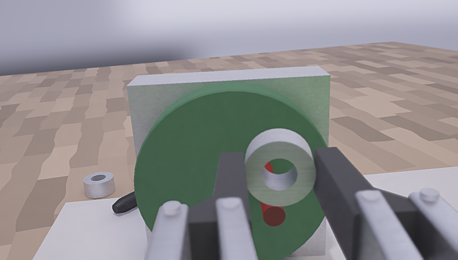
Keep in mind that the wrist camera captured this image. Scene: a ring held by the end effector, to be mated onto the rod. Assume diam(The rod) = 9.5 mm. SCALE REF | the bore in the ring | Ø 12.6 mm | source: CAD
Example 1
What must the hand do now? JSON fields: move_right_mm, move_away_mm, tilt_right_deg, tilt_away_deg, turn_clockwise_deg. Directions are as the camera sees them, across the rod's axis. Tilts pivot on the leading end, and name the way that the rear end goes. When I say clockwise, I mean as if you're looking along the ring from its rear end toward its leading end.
{"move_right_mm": -7.6, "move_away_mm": 25.8, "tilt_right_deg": 6, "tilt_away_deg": 0, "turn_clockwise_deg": 0}
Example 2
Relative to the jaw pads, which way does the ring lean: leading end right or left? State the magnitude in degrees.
Right, 6°
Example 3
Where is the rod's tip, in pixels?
(274, 216)
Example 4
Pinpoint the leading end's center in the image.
(278, 159)
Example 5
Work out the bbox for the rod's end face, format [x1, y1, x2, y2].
[262, 206, 285, 226]
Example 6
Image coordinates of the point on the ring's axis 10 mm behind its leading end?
(279, 170)
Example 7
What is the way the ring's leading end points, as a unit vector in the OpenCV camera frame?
[0.08, -0.34, 0.94]
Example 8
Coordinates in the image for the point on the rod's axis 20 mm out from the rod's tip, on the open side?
(280, 244)
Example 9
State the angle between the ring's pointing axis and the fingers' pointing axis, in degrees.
6°
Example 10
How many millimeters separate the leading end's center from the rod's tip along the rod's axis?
3.5 mm
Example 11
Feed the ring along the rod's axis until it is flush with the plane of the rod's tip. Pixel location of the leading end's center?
(277, 156)
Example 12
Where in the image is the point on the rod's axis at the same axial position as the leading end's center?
(275, 221)
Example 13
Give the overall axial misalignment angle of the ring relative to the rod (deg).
6°
